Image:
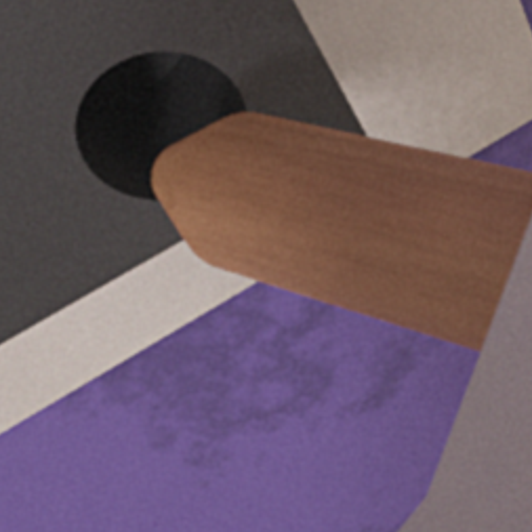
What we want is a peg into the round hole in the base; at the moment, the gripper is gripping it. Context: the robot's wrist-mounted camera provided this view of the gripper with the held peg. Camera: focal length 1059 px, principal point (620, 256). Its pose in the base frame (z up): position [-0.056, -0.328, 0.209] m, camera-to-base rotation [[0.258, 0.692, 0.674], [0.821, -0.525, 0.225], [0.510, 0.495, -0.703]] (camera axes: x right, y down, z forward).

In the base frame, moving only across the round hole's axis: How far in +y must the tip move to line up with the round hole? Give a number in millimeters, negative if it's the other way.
1
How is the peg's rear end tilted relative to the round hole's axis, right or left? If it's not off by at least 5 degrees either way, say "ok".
Right
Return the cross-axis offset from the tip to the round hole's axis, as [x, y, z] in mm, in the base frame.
[0.0, 0.8, 0.0]
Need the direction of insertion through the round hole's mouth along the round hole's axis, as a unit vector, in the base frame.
[0.00, 0.00, -1.00]
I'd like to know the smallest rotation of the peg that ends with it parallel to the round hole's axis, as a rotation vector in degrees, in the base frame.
[29, -3, 0]
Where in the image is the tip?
(180, 175)
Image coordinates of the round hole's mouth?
(165, 128)
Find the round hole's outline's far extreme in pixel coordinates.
(197, 192)
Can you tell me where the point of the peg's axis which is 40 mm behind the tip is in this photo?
(441, 244)
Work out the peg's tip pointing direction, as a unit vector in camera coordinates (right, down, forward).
[-0.86, -0.21, 0.47]
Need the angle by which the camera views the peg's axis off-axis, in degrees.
39 degrees
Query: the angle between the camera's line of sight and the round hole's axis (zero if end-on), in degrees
26 degrees
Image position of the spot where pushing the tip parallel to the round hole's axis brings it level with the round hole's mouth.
(158, 131)
